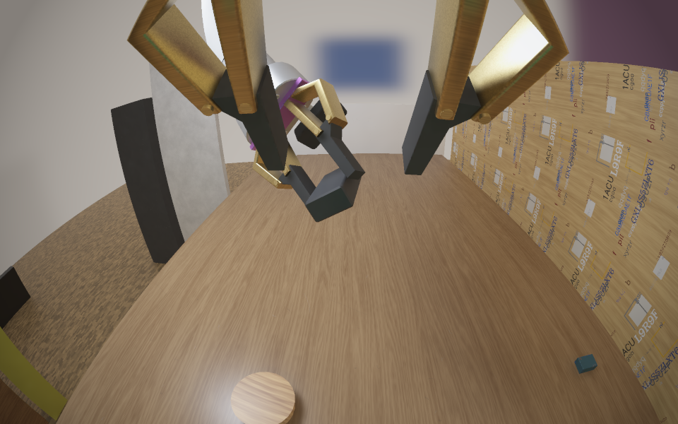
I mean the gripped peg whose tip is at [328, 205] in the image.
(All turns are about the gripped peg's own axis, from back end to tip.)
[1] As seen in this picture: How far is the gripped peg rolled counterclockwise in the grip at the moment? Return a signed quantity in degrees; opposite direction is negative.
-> -19

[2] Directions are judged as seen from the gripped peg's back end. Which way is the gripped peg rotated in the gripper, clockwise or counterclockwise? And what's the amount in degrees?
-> counterclockwise, 19 degrees

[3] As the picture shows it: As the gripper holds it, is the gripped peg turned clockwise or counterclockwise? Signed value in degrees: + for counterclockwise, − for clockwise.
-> -19

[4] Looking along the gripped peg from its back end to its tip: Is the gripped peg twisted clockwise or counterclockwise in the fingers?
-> counterclockwise
